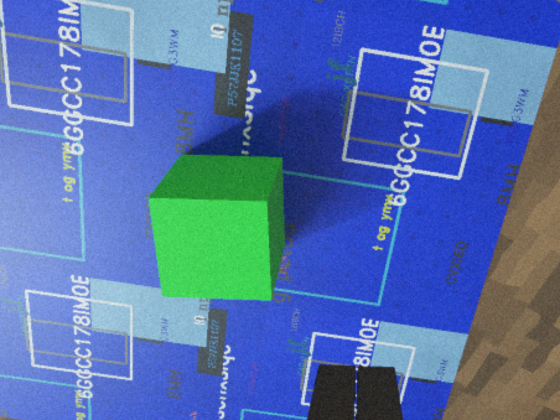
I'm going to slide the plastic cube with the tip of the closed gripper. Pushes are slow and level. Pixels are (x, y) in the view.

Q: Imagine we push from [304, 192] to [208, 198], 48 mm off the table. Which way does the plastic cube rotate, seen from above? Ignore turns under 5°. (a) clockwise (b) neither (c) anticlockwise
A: c
